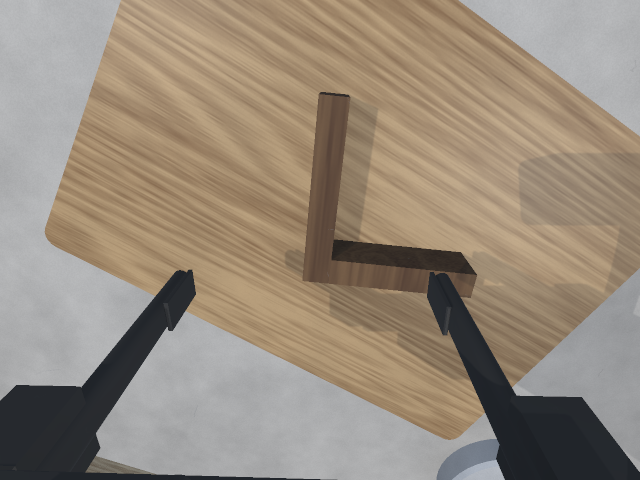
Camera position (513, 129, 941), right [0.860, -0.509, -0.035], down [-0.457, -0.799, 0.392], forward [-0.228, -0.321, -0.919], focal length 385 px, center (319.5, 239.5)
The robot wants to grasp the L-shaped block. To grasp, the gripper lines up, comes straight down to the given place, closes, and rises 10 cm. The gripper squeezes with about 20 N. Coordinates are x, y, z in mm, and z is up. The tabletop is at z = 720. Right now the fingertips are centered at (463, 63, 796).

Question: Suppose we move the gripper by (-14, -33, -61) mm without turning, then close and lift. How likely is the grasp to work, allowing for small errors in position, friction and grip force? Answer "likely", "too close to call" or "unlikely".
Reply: unlikely

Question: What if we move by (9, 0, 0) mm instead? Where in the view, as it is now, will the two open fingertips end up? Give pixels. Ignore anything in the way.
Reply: (210, 273) and (446, 275)

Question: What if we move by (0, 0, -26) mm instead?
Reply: (212, 255) and (416, 257)

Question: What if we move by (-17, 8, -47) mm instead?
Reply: (190, 241) and (373, 243)

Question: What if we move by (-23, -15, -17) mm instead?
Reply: (188, 307) and (390, 310)
